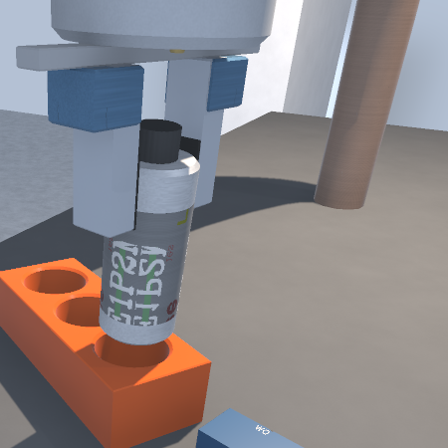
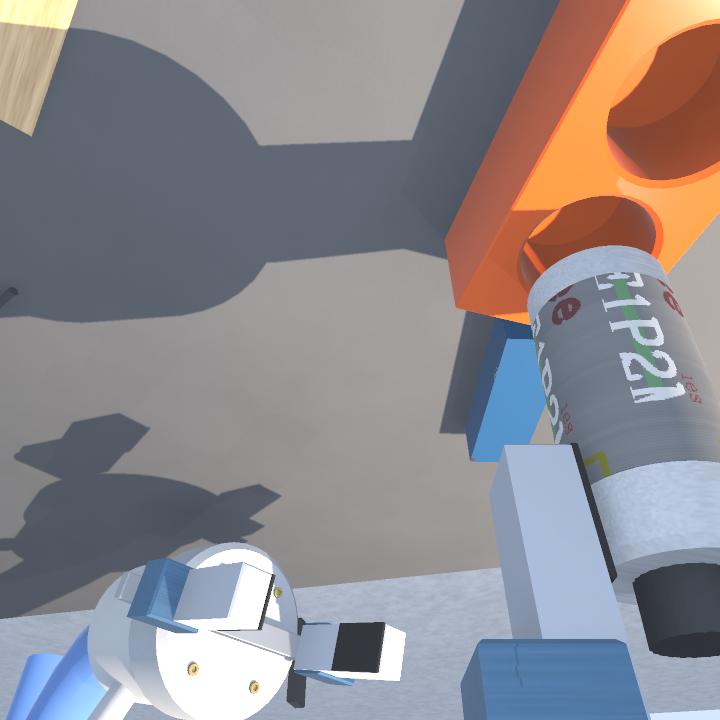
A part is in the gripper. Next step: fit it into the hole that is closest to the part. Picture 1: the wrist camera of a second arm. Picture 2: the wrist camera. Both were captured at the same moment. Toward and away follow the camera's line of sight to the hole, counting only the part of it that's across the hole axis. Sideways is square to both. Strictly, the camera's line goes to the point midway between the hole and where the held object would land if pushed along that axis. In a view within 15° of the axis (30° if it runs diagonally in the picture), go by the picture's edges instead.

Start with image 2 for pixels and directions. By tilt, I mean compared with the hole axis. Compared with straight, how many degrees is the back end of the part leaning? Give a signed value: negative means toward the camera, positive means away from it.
+2°

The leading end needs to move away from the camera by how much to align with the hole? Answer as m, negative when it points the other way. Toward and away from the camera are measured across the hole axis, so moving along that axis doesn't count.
-0.002
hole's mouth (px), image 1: [132, 345]
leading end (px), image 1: [136, 326]
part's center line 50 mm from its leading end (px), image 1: [147, 229]
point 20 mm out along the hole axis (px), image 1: [134, 309]
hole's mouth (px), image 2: [588, 256]
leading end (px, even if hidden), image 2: [593, 291]
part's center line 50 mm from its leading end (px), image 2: [640, 444]
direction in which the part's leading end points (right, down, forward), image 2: [0.03, -0.77, 0.63]
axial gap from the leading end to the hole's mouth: 0.012 m
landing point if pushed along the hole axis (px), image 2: [581, 264]
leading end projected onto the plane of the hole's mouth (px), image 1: [134, 348]

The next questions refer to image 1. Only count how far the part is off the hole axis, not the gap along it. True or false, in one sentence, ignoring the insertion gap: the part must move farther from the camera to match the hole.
True, it must move farther from the camera.

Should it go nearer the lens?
No

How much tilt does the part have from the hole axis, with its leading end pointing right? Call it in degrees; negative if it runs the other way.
-2
